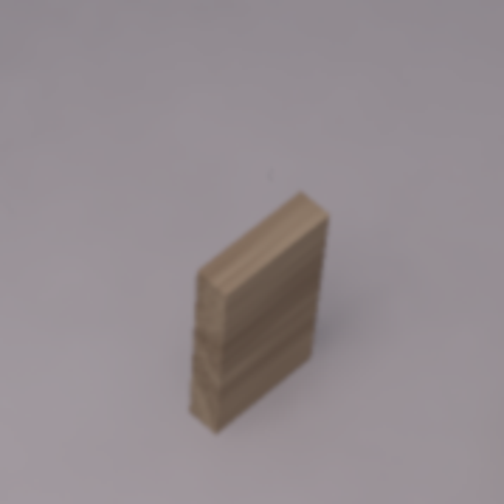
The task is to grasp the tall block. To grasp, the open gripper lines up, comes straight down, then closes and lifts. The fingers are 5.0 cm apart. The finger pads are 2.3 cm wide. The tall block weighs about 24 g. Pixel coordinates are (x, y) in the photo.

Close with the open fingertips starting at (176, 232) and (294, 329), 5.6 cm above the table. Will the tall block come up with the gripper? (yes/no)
yes
